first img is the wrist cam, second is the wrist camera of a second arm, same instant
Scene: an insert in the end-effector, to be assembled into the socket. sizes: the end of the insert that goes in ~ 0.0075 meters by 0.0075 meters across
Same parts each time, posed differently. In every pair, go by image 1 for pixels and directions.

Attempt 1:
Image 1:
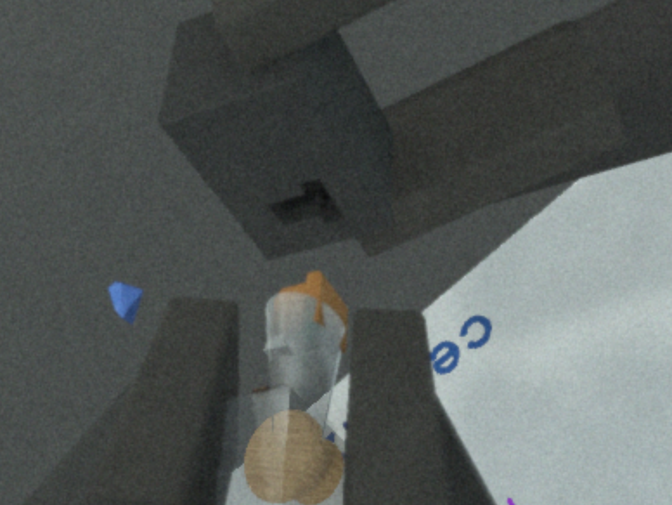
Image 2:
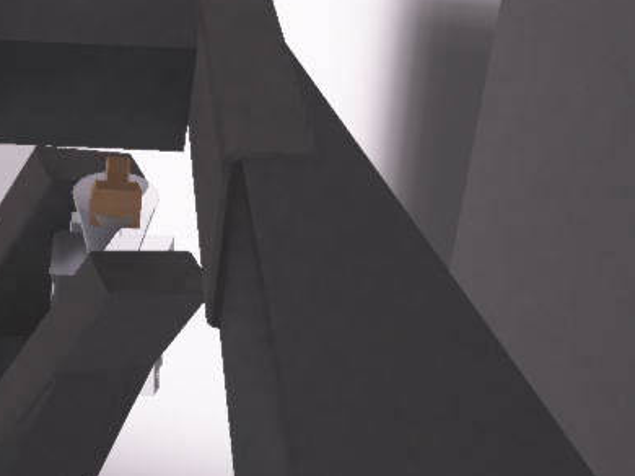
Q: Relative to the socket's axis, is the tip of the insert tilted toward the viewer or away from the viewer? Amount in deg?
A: 0 deg
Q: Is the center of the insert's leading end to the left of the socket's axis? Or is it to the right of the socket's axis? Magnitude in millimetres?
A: right, 1.4 mm
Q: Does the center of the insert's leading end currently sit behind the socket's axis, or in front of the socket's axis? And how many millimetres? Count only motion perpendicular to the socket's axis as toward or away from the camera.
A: in front, 0.6 mm
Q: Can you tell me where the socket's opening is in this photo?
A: [304, 207]
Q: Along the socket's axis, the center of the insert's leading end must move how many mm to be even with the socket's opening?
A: 13.9 mm

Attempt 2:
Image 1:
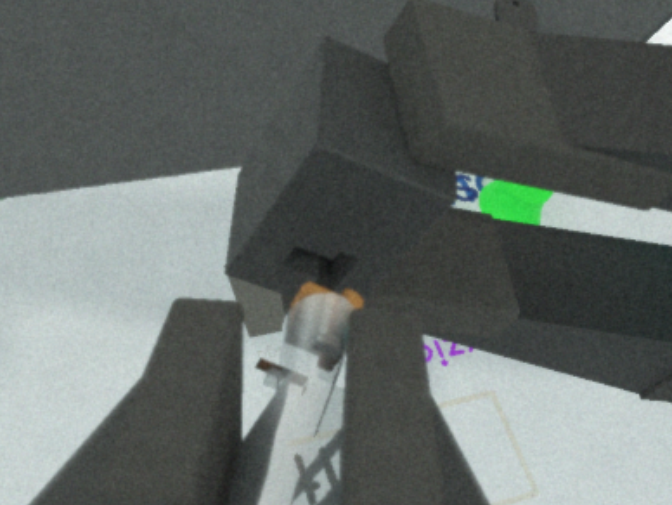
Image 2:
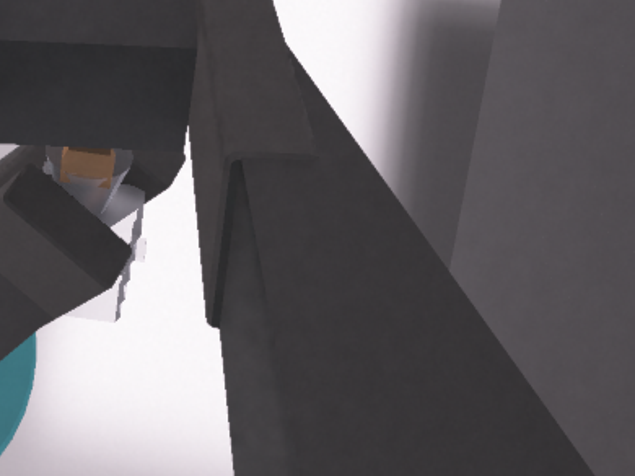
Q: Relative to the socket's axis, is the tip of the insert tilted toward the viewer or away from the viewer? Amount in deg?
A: away, 7 deg
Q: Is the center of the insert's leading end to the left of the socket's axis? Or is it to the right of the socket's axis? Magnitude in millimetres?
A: right, 1.4 mm
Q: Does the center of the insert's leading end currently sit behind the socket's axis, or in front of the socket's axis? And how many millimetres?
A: in front, 3.5 mm
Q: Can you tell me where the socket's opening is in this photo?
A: [317, 265]
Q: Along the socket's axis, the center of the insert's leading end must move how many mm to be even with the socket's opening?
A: 7.7 mm

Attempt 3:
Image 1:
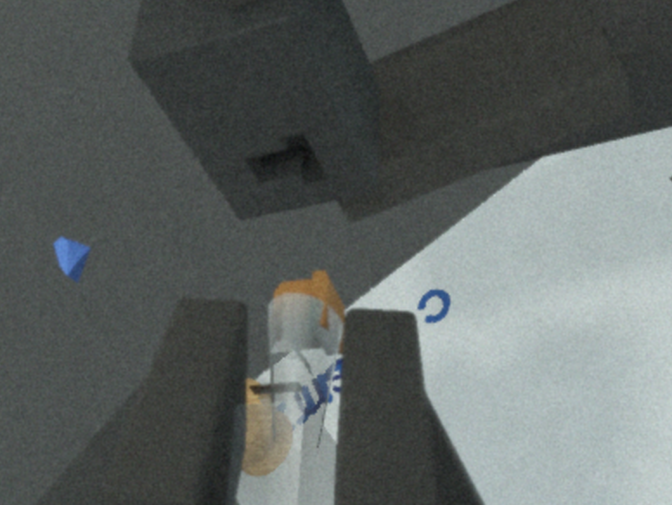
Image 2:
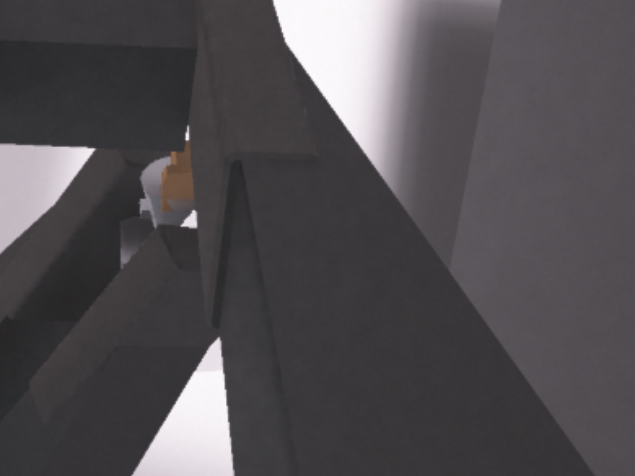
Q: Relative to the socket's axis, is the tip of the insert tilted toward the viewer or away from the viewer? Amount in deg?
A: toward, 3 deg
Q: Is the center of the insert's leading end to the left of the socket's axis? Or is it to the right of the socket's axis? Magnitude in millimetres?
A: right, 4.3 mm
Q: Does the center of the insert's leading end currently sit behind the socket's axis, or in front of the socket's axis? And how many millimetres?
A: behind, 9.0 mm
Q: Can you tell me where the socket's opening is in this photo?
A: [283, 164]
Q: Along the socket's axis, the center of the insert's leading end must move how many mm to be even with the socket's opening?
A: 11.3 mm

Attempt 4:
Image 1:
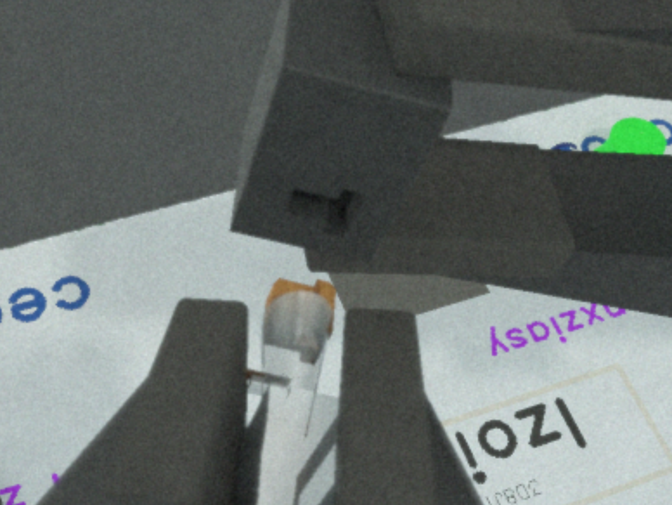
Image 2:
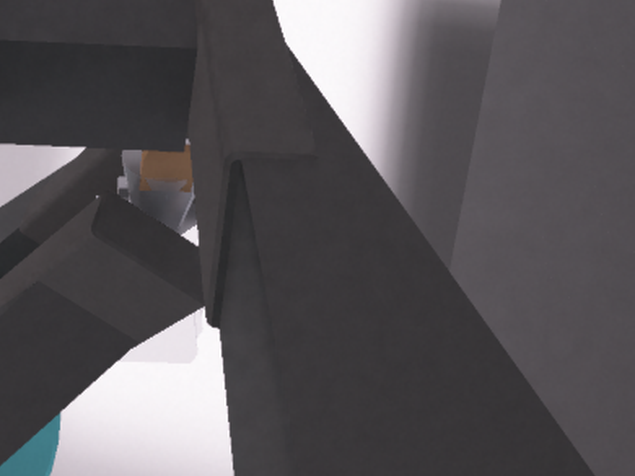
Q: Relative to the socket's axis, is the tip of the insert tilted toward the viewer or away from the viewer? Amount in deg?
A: away, 1 deg
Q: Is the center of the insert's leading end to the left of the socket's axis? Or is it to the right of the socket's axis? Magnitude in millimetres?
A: left, 2.1 mm
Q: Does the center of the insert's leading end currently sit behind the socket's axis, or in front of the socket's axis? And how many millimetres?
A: behind, 7.0 mm
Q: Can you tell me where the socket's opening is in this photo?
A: [322, 208]
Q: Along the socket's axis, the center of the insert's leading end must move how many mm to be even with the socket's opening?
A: 7.5 mm

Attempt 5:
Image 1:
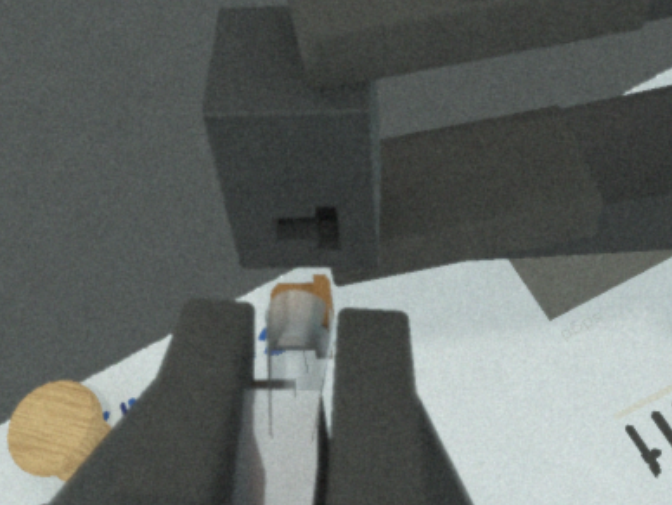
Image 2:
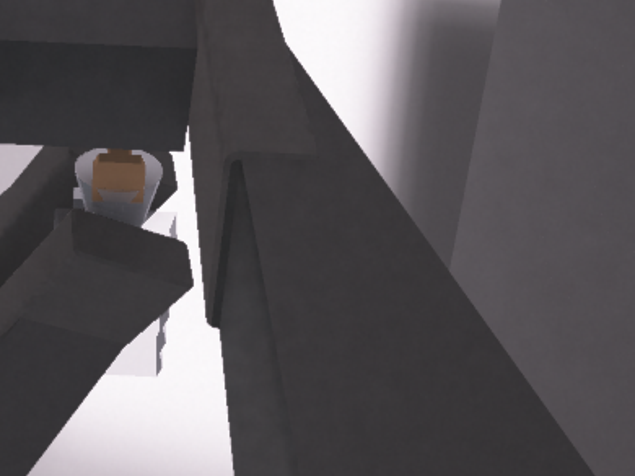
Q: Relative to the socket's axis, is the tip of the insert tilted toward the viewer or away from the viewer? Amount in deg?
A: 0 deg
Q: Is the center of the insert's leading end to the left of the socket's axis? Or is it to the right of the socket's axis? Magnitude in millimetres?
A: right, 0.3 mm
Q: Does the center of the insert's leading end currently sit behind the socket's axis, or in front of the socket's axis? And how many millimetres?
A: behind, 0.3 mm
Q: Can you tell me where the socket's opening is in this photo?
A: [305, 228]
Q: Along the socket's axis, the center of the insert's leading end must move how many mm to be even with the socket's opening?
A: 9.5 mm

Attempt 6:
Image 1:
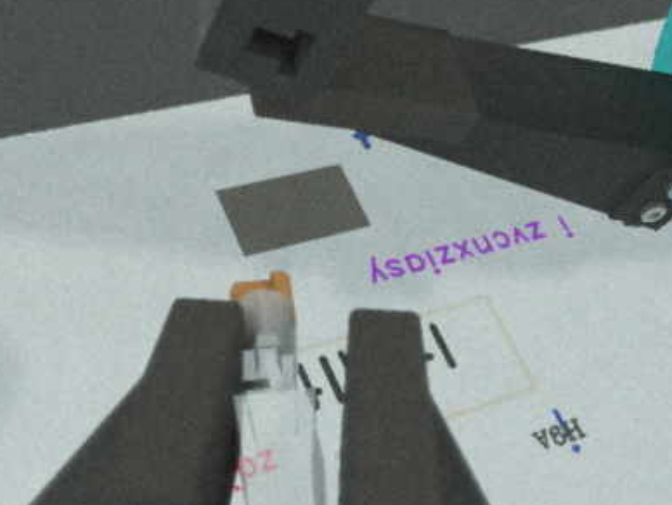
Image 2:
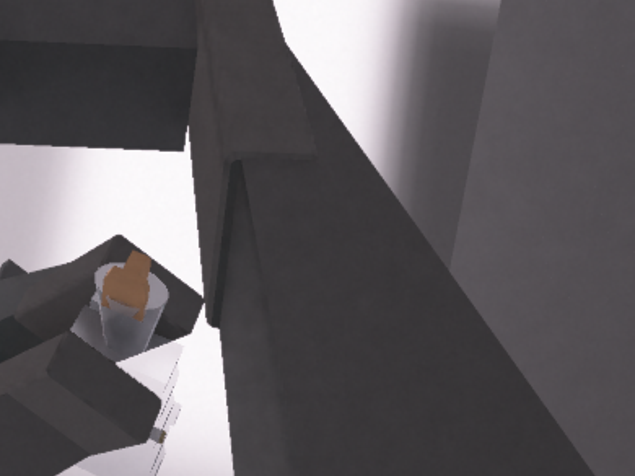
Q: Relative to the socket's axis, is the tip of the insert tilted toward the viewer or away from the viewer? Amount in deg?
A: toward, 1 deg
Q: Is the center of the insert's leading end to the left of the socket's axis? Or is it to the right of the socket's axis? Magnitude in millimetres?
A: left, 1.3 mm
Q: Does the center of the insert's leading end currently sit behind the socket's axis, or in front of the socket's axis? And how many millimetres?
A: behind, 3.5 mm
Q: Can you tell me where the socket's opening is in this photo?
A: [278, 47]
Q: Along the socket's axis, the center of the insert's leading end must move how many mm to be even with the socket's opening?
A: 39.8 mm
